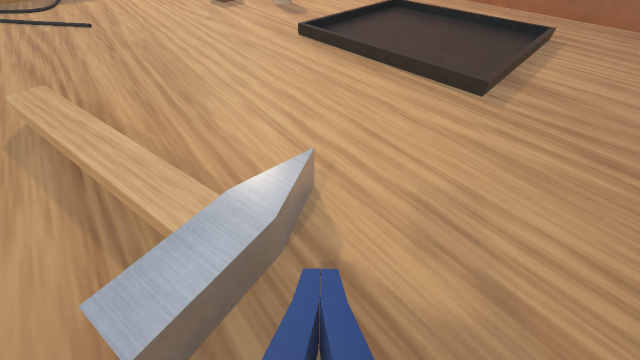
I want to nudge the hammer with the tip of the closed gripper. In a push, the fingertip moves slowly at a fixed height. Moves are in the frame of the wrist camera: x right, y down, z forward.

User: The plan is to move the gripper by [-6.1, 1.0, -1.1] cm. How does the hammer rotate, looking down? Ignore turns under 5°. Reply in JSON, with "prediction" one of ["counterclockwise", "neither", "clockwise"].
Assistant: {"prediction": "clockwise"}
